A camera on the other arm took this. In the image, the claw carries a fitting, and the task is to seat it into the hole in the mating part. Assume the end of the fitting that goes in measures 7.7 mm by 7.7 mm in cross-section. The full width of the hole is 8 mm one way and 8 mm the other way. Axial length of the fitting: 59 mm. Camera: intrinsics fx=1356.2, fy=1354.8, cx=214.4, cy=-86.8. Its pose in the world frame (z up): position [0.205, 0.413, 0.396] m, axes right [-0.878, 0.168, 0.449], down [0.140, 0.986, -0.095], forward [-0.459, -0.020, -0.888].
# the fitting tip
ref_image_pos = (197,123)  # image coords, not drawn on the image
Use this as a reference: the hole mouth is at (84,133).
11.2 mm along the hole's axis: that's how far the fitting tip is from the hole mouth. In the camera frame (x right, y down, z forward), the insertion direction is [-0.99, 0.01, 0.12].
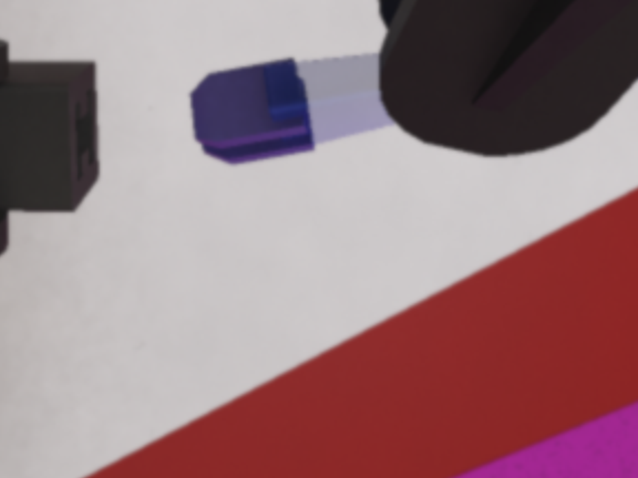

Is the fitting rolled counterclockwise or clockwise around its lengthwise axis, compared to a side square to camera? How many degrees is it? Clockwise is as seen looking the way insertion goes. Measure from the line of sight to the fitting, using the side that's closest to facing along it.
Clockwise, 22 deg

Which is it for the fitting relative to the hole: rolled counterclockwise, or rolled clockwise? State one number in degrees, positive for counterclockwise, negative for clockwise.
-34

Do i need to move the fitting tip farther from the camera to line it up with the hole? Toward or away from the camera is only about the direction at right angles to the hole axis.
No

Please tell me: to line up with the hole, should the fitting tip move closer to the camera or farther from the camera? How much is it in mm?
Closer, 4 mm

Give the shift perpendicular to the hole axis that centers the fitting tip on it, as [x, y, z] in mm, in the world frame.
[2.5, 0.4, 3.6]

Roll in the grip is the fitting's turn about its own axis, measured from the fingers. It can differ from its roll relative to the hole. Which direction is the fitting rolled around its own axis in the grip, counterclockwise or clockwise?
Counterclockwise

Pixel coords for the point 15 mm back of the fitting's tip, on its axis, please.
(336,98)

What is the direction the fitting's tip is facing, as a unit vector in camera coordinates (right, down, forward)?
[-0.97, 0.20, 0.13]

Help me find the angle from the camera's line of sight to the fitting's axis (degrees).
80 deg

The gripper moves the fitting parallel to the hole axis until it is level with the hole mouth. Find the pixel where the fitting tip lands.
(93,123)

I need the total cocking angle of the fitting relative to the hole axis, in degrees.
11 deg
